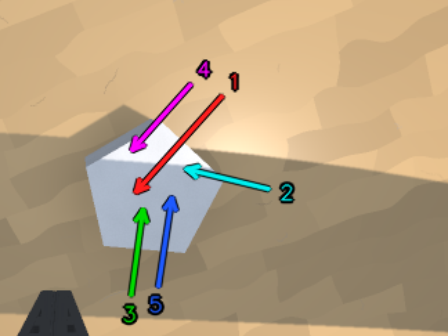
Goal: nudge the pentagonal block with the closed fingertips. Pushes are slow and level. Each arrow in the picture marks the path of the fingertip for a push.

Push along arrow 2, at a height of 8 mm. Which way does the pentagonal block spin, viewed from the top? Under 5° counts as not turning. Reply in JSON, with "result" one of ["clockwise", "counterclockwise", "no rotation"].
{"result": "counterclockwise"}
